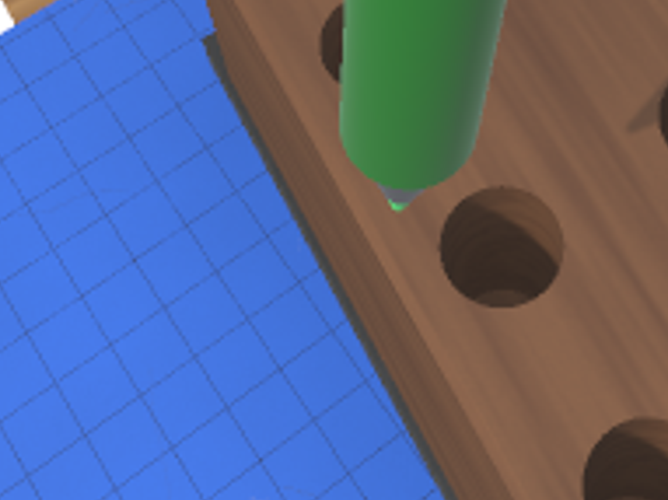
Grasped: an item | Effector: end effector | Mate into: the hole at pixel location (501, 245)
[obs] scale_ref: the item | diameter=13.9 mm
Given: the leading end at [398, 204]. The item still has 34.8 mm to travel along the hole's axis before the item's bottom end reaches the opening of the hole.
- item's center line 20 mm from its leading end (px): [408, 130]
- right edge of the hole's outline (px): [563, 239]
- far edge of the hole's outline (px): [496, 186]
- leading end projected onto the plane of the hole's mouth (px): [413, 309]
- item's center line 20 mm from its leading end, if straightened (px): [386, 128]
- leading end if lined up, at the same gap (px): [499, 134]
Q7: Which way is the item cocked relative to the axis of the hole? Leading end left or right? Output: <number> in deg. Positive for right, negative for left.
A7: -6.0
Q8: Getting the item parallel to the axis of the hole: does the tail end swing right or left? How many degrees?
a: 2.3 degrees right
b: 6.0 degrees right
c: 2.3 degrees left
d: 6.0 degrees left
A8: d
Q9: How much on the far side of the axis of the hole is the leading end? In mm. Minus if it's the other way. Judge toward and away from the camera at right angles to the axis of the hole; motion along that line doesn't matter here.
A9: -7.1
